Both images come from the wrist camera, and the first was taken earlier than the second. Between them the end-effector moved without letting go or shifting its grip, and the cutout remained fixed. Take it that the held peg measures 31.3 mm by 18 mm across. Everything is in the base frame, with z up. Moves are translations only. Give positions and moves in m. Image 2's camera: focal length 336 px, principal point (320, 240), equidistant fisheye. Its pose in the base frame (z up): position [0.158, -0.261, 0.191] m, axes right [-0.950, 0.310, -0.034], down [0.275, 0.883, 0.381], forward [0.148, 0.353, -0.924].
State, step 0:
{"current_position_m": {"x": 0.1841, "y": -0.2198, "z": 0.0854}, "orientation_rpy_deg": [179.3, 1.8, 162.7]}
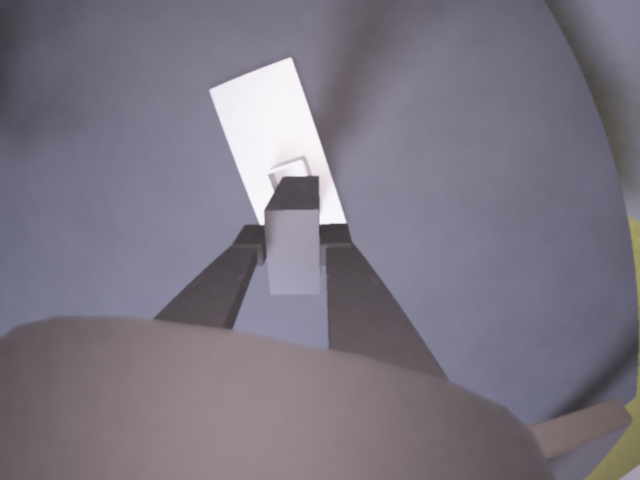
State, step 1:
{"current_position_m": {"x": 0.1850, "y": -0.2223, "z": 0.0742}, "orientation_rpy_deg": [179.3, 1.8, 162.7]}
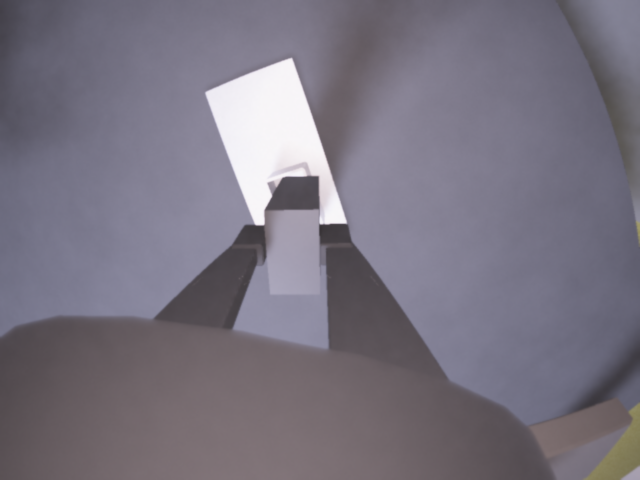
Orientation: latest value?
[179.3, 1.8, 162.7]
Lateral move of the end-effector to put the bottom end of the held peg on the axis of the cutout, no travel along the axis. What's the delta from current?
{"x": 0.0047, "y": 0.0001, "z": 0.0000}
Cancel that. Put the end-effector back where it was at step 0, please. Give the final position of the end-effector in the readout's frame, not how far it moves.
{"x": 0.1841, "y": -0.2198, "z": 0.0854}
